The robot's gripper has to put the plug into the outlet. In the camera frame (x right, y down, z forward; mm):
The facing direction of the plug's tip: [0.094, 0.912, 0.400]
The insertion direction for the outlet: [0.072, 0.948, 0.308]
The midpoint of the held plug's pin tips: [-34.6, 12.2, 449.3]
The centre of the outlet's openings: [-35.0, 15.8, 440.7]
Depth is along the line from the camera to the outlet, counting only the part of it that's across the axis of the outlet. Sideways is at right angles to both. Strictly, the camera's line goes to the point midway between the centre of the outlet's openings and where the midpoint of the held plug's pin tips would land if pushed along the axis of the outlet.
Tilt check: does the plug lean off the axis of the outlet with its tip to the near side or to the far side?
Far side
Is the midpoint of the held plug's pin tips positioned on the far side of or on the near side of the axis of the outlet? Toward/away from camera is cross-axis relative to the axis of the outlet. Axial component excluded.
Far side
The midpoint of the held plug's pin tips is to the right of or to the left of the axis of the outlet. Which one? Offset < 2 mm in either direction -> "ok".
ok
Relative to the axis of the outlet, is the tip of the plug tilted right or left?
Right
